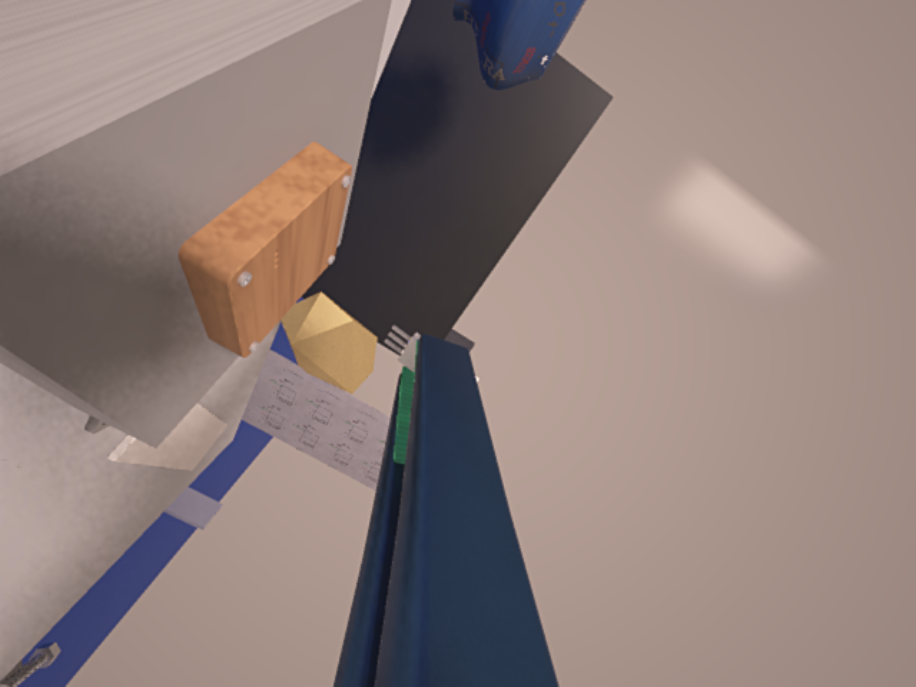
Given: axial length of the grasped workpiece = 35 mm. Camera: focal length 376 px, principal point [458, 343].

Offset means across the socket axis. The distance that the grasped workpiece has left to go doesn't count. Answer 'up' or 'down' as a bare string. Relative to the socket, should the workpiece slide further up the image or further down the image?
up

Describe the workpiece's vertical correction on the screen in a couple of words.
Move it up

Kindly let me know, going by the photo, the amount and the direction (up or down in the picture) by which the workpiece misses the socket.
Down, 1.9 mm

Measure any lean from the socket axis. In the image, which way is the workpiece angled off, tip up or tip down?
Tip up

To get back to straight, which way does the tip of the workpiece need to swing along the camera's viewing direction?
Toward the camera
